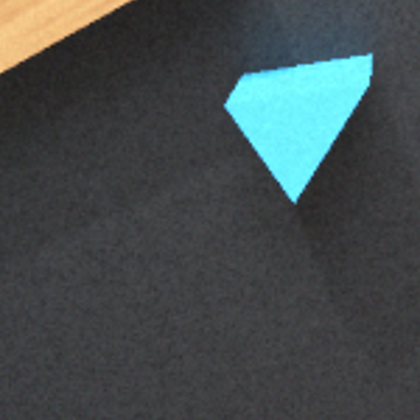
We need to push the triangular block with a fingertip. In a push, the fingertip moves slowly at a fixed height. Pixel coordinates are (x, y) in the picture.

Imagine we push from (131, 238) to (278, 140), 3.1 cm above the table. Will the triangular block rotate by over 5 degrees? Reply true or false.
false

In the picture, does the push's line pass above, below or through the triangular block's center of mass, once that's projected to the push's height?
Through it

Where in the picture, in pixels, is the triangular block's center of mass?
(301, 114)

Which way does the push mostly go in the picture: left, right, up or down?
right
